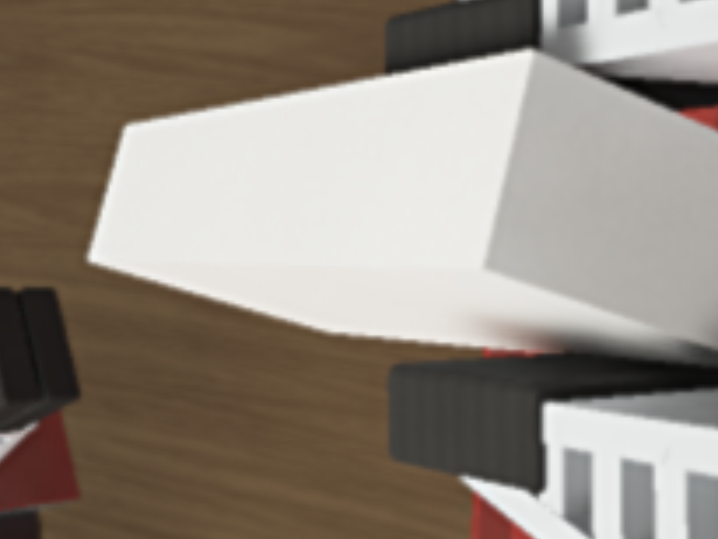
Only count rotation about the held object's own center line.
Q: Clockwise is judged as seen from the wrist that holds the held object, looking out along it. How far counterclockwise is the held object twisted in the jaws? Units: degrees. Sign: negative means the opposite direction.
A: -17
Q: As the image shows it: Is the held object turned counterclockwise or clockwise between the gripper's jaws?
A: clockwise
